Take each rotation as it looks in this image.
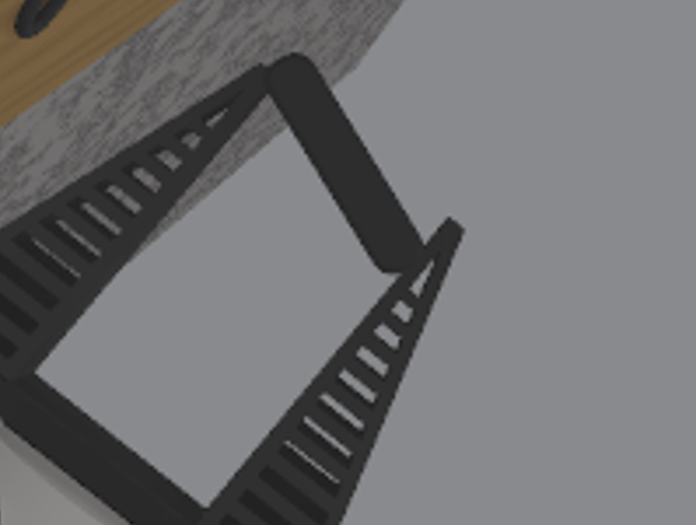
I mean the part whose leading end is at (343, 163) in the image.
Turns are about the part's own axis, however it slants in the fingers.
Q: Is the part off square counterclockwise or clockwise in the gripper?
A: Clockwise
